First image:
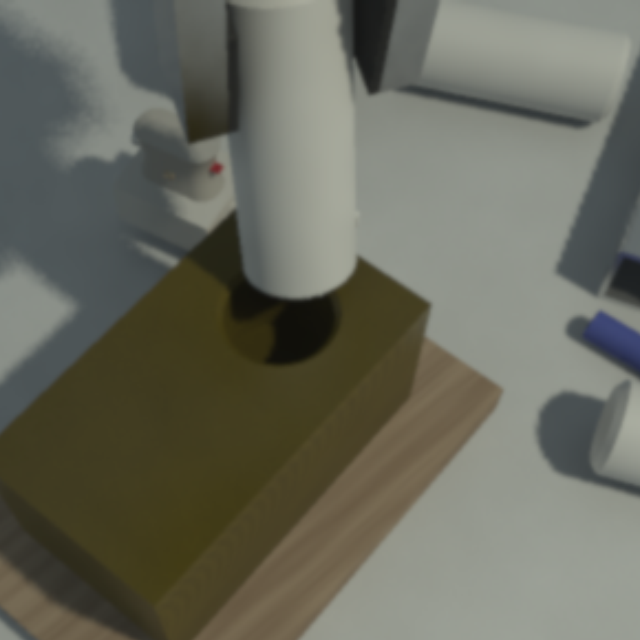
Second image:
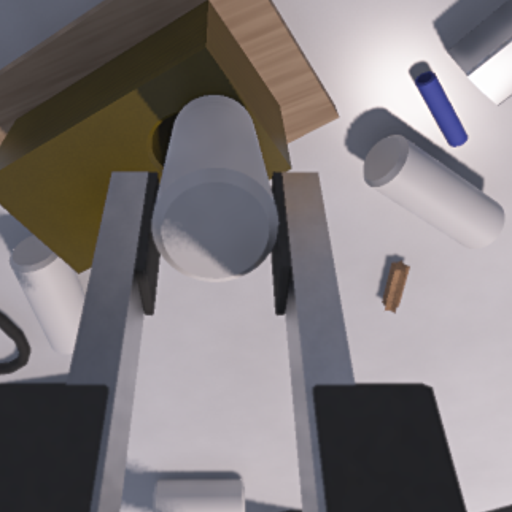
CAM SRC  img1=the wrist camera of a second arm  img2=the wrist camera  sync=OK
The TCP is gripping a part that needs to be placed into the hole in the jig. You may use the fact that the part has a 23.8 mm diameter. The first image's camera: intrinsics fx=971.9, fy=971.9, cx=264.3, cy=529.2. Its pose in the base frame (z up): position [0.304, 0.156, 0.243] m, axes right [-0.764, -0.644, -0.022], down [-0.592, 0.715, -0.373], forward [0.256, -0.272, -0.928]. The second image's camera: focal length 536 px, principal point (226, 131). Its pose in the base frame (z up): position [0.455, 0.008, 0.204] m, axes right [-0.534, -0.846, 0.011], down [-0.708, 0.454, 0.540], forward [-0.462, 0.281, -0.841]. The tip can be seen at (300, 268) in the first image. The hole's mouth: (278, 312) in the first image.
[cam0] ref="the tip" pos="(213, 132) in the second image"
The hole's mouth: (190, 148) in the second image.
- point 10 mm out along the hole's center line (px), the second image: (189, 167)
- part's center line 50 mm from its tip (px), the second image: (215, 205)

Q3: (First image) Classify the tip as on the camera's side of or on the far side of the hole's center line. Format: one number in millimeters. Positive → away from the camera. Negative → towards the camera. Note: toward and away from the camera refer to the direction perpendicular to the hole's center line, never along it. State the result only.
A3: 9.2

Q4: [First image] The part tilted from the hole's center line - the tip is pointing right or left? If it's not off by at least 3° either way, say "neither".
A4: right

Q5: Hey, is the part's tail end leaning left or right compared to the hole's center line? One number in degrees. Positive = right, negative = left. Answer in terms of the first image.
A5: -3.9
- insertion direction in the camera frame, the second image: [-0.01, -0.54, 0.84]
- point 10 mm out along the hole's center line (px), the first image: (278, 284)
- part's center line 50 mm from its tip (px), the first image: (283, 32)
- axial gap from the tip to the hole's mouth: 2.8 mm
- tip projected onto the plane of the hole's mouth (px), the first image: (300, 276)

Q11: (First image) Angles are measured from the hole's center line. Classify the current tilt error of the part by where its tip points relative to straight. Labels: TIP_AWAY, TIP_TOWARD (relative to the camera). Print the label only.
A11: TIP_TOWARD

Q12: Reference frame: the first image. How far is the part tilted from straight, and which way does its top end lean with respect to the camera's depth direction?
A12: 15.1 degrees, top end away from the camera
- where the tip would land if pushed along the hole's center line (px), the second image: (213, 127)
